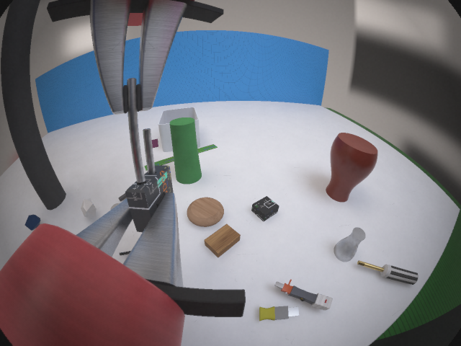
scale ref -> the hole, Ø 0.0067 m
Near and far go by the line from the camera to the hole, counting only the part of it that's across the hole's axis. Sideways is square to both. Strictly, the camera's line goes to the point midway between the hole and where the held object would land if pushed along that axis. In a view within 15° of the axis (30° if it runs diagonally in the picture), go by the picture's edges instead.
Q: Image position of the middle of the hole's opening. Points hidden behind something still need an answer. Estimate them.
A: (141, 182)

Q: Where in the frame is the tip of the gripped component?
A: (141, 181)

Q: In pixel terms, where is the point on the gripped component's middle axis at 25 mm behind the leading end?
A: (135, 144)

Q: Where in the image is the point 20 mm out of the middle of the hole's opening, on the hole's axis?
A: (136, 154)

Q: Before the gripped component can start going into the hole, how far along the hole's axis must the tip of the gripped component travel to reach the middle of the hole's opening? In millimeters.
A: 1.5 mm

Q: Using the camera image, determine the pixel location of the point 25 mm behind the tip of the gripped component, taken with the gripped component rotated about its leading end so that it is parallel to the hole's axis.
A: (135, 144)

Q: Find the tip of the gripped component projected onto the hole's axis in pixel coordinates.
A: (140, 180)

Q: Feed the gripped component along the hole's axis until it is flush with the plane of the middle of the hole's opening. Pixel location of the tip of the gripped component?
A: (141, 183)
